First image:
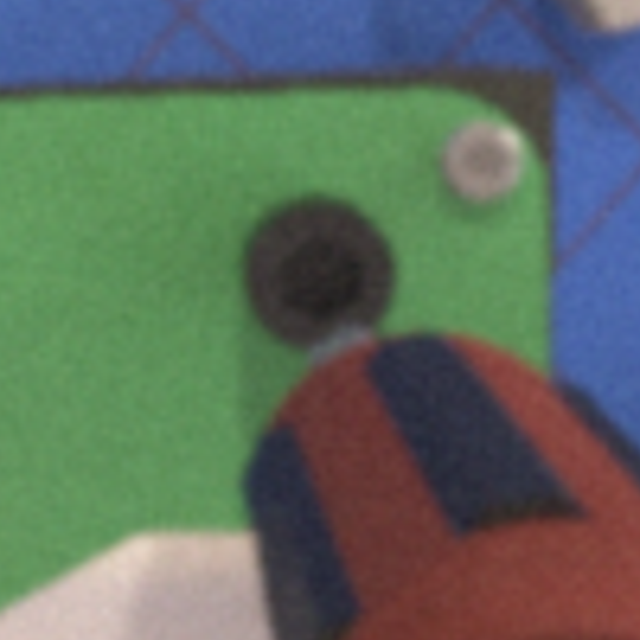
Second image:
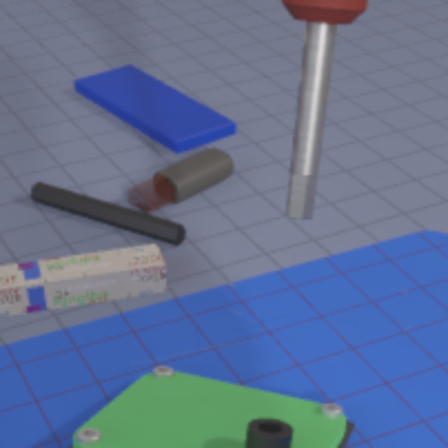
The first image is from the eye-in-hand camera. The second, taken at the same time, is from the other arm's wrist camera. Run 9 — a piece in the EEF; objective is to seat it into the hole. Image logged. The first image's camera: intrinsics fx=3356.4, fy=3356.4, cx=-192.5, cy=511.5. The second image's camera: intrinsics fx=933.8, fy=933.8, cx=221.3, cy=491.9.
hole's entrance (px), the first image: x=321, y=279
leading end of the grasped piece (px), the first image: x=353, y=375
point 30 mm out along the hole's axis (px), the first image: x=348, y=327
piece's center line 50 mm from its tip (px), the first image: x=433, y=527
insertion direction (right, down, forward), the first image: [0.08, -0.18, 0.98]
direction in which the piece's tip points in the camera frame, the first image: [0.08, -0.19, 0.98]
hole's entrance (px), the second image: x=270, y=427
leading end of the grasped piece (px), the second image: x=298, y=217
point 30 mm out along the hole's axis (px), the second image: x=284, y=316
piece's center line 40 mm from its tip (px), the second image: x=321, y=25
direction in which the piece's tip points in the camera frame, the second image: [-0.08, 0.87, 0.49]
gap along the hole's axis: 53.8 mm
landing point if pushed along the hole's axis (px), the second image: x=272, y=425
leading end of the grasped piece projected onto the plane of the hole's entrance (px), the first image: x=303, y=279
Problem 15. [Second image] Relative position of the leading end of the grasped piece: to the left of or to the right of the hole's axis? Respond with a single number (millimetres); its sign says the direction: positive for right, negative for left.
0.4
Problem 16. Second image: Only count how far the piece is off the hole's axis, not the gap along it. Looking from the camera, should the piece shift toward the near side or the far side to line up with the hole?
Near side
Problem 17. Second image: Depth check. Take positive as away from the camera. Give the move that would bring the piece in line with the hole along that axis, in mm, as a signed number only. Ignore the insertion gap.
-1.4
